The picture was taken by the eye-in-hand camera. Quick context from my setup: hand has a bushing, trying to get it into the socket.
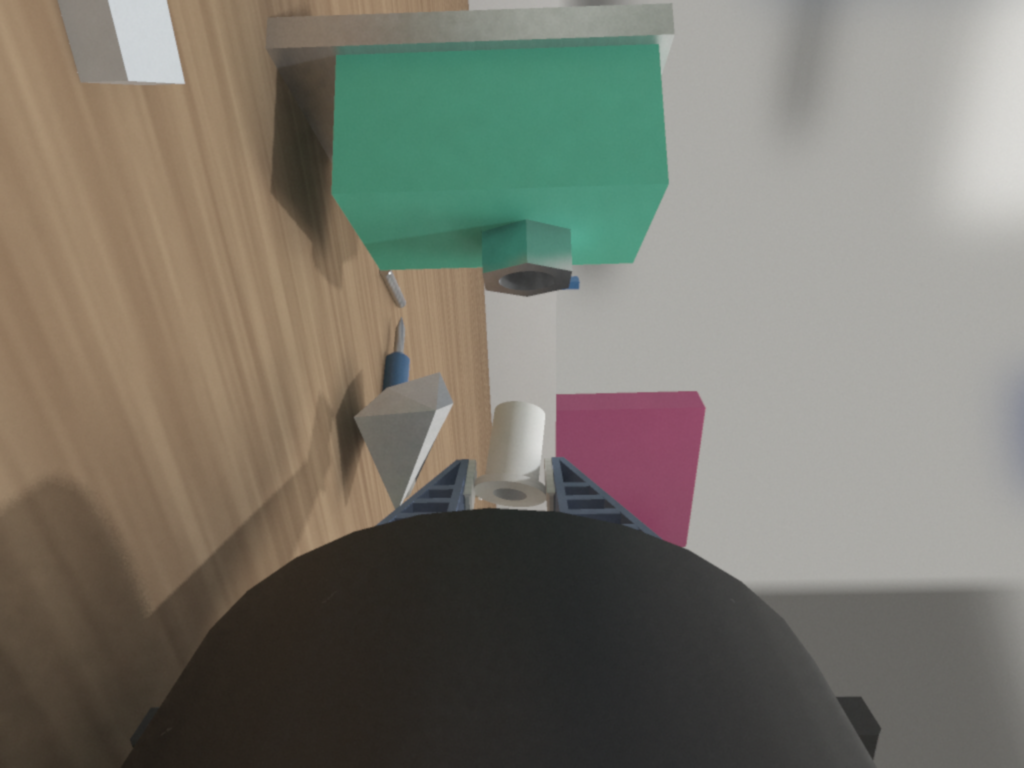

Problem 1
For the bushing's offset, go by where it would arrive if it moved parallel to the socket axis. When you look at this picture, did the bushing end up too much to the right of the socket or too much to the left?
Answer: left
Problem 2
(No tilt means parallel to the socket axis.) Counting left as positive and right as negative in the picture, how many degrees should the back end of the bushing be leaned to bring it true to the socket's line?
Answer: -7°
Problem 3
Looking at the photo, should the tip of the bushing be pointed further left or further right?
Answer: It should be pointed further left.
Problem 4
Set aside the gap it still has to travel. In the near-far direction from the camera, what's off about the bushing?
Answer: It's too far from the camera.
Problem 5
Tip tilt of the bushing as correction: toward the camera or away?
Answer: As correction, the tip should be tilted 19° toward the camera.
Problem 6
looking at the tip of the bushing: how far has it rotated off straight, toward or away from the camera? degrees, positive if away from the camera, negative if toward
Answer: +19°
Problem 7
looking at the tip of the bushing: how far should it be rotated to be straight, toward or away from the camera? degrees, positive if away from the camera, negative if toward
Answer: -19°
